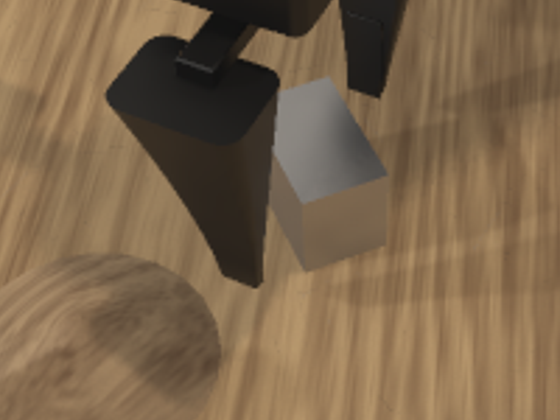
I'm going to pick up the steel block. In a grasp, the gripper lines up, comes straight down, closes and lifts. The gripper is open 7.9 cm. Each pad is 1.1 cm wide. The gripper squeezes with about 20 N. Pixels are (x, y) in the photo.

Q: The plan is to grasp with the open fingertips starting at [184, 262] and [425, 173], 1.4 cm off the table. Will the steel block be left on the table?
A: No.
